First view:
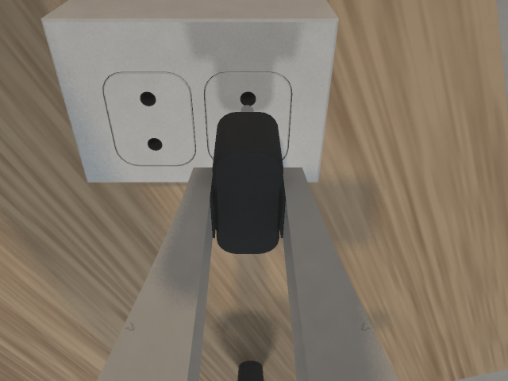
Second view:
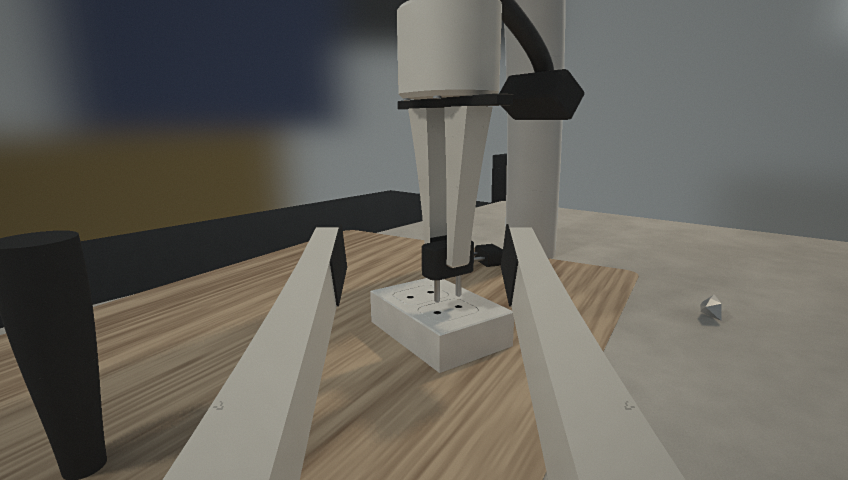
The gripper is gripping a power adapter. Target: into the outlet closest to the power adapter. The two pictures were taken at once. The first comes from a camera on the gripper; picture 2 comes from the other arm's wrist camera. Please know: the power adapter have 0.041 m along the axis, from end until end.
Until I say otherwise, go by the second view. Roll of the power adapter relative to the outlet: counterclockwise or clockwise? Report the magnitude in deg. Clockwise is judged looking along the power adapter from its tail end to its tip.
0.0°
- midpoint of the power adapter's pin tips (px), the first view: (247, 134)
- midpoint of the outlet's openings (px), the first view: (248, 122)
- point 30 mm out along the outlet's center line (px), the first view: (248, 168)
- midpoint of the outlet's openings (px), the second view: (448, 309)
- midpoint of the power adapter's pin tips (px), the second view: (447, 298)
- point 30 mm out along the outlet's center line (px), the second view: (448, 269)
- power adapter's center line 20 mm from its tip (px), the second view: (448, 271)
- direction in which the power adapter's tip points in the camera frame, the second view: [0.00, 0.97, 0.26]
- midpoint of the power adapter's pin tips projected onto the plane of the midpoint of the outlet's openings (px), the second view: (447, 309)
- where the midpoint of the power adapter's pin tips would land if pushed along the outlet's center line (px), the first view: (247, 122)
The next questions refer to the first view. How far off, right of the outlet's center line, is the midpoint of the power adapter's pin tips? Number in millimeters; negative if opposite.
-0.3
